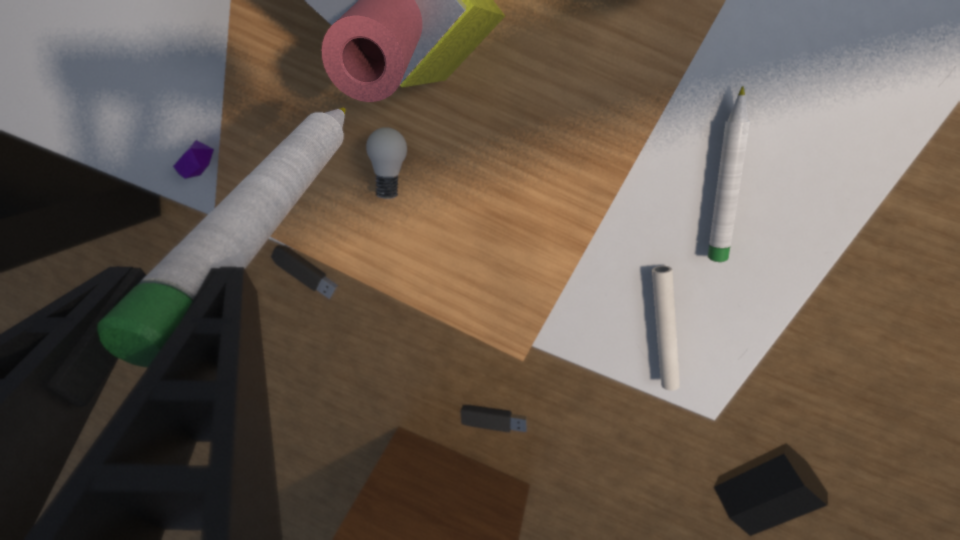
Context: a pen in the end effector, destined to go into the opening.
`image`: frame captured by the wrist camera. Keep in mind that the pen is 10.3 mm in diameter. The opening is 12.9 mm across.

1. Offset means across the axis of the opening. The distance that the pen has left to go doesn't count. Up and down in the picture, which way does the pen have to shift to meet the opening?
Up
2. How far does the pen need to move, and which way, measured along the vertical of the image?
7.6 mm toward the top
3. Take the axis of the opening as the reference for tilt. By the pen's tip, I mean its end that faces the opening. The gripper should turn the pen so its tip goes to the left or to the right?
So the tip goes to the left.
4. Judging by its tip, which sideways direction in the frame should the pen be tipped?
Left
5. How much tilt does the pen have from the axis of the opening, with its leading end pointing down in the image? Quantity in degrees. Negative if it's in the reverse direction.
+1
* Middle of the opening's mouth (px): (363, 61)
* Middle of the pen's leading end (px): (343, 109)
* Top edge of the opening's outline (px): (359, 38)
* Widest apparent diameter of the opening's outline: 47 px
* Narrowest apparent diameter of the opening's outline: 39 px
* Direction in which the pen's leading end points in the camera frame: [0.10, -0.64, 0.76]
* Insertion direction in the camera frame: [0.01, -0.65, 0.76]
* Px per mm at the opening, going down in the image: 3.5
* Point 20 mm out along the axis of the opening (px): (348, 83)
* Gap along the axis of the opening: 18.8 mm
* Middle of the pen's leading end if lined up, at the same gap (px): (349, 82)
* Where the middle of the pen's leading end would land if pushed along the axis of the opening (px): (358, 86)
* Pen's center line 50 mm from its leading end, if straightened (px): (284, 203)
